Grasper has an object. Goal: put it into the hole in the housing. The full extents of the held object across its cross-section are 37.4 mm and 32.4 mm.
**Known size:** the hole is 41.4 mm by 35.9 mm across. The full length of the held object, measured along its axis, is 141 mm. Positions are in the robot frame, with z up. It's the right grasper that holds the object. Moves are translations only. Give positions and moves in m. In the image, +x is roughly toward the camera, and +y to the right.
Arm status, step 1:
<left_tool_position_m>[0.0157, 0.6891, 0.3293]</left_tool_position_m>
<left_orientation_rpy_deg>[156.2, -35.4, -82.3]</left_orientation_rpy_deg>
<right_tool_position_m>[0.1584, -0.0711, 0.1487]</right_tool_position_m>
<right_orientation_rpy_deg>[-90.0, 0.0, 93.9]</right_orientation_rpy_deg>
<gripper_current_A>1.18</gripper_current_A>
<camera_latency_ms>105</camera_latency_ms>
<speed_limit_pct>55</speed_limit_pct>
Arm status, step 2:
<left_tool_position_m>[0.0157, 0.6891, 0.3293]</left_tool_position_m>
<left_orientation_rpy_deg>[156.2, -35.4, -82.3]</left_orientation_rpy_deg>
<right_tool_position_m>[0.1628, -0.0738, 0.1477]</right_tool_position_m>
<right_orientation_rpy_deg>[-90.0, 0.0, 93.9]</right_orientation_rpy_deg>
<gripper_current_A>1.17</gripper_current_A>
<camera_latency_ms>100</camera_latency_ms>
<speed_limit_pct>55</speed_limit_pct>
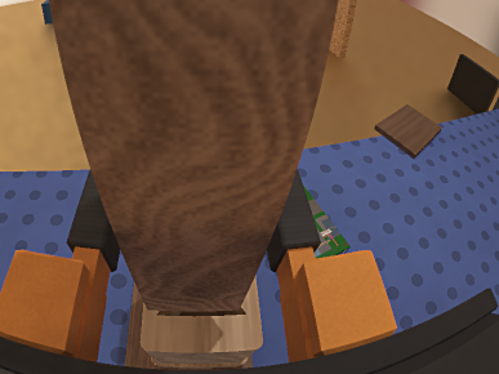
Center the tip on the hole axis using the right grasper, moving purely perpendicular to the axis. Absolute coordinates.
[0.1591, -0.0702, 0.1477]
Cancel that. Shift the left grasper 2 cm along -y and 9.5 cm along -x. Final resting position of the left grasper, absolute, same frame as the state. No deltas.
[-0.0793, 0.6691, 0.3293]
